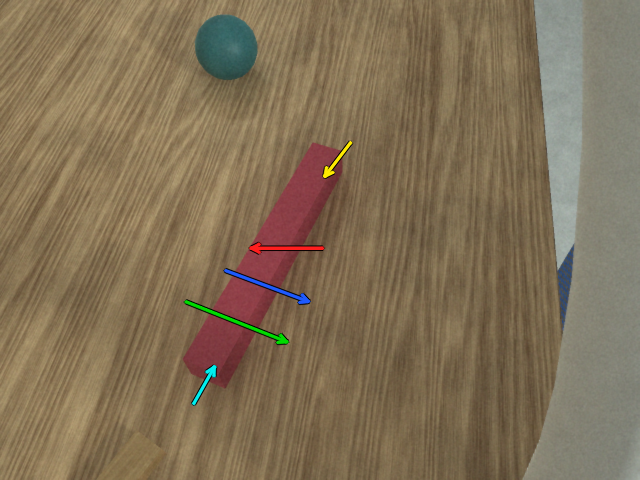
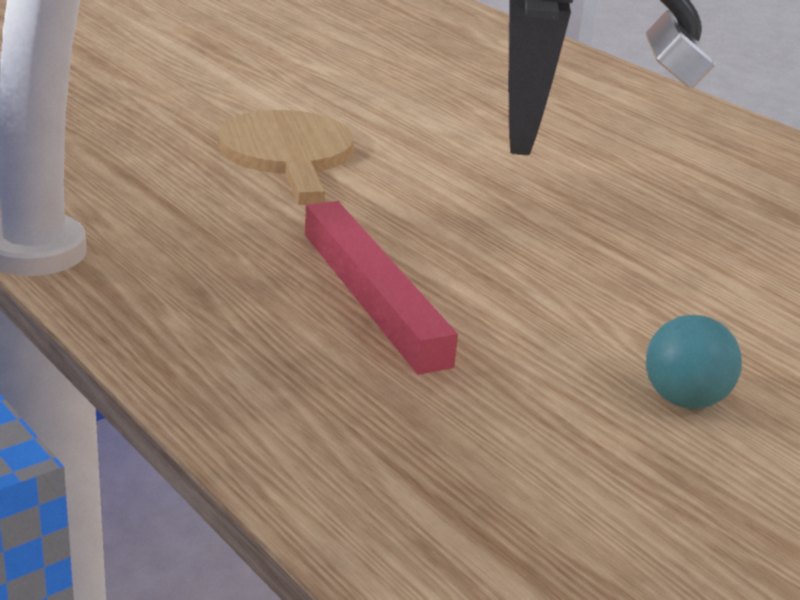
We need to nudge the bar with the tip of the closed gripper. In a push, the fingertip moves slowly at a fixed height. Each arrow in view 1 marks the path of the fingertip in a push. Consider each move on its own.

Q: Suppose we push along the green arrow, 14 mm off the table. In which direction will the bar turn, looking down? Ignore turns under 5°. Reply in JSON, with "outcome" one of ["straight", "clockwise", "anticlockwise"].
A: {"outcome": "anticlockwise"}

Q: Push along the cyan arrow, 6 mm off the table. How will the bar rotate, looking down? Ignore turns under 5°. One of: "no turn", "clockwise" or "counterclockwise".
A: no turn

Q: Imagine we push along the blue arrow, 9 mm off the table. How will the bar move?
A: It slides, and turns counterclockwise by about 35° (seen from above).

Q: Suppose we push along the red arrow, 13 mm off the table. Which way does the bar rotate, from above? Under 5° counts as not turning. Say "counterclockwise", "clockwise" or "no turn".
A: counterclockwise
